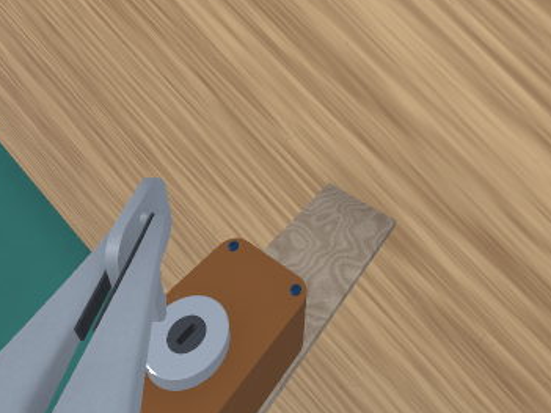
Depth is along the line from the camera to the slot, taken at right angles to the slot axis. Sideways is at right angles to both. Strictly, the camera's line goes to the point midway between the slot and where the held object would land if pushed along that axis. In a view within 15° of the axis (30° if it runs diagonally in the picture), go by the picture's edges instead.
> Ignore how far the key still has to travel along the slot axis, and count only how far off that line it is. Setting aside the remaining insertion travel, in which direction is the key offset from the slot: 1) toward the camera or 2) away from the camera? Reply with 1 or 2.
1
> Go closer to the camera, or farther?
Farther.
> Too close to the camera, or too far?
Too close.
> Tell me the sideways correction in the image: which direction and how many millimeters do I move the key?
Right, 6.1 mm
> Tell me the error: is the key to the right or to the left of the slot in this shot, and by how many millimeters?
To the left, 6.1 millimeters
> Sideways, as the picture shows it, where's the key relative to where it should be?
Too far left
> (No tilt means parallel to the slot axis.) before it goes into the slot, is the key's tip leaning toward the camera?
yes
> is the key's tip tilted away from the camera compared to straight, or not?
no
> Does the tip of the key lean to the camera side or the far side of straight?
It leans to the camera side, by 2°.
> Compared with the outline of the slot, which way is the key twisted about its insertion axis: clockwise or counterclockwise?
It's twisted counterclockwise.
